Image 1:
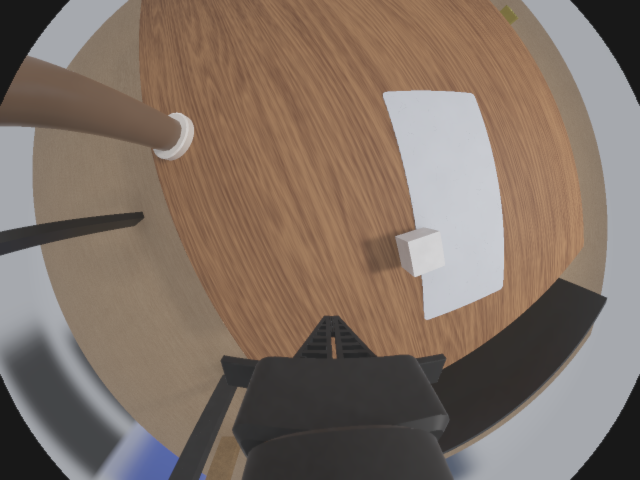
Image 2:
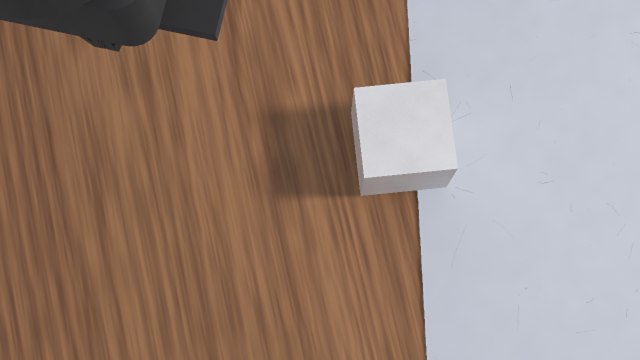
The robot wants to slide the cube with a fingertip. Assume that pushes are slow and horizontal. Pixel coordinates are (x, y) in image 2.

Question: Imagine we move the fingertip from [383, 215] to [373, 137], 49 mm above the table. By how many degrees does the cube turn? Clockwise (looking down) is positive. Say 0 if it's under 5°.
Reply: 30
